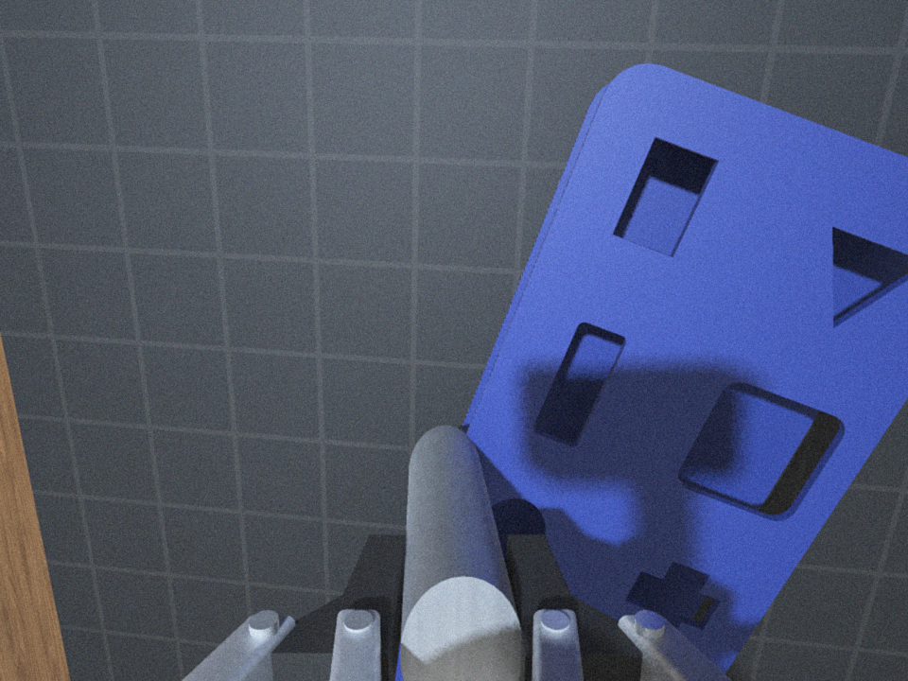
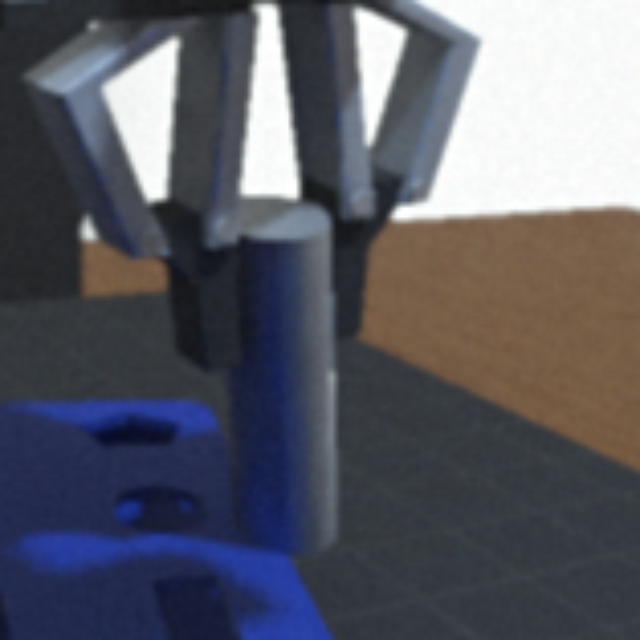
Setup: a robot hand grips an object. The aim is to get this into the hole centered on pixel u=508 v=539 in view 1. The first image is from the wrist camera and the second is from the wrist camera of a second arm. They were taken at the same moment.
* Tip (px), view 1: (444, 473)
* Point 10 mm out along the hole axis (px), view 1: (507, 562)
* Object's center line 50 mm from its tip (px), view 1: (454, 578)
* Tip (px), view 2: (283, 520)
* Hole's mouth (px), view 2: (160, 508)
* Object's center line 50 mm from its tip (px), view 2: (275, 311)
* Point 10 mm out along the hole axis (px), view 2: (161, 466)
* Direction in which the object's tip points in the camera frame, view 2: [0.03, 0.94, 0.35]
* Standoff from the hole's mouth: 2.4 mm
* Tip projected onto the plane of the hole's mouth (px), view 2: (283, 531)
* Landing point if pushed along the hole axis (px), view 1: (446, 468)
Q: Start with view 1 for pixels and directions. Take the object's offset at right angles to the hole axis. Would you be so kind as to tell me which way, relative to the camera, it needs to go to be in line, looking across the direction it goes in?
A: Away from the camera
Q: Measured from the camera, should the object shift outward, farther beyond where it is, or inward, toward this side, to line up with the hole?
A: Outward
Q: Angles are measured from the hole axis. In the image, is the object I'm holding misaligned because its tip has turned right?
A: No
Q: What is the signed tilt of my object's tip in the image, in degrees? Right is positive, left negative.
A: -8.8°
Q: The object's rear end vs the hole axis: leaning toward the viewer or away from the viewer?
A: Toward
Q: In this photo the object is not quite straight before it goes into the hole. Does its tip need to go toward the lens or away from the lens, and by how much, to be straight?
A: Toward the lens, 7.0°
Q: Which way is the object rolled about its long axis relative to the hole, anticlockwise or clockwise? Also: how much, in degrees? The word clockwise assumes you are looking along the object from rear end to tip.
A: Anticlockwise, 19.7 deg
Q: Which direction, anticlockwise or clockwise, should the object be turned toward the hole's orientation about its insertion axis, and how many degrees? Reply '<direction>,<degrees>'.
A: clockwise,19.7
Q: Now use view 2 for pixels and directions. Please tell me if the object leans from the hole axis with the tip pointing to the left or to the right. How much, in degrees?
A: Right, 5.1 deg
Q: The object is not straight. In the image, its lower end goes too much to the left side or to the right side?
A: right
